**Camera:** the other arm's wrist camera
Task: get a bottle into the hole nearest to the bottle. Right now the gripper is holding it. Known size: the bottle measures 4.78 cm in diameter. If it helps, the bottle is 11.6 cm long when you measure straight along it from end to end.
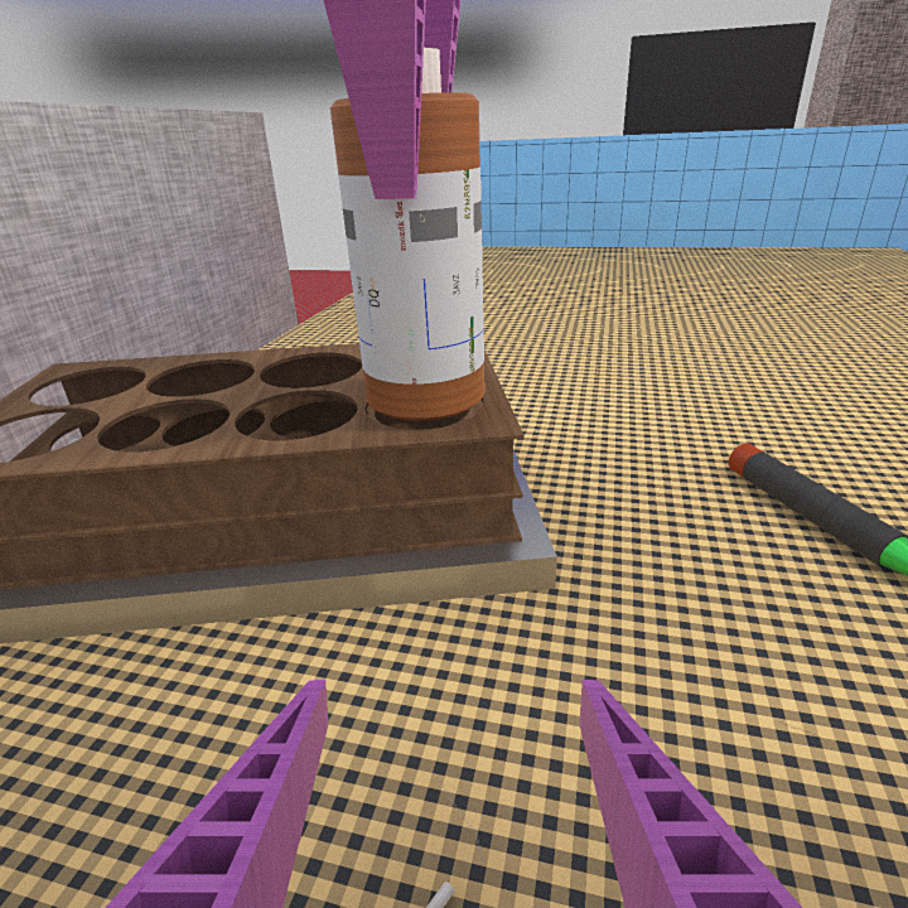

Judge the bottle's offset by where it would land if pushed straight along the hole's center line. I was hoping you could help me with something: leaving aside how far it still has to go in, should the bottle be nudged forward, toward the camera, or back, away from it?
back
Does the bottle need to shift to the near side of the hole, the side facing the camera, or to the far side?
far
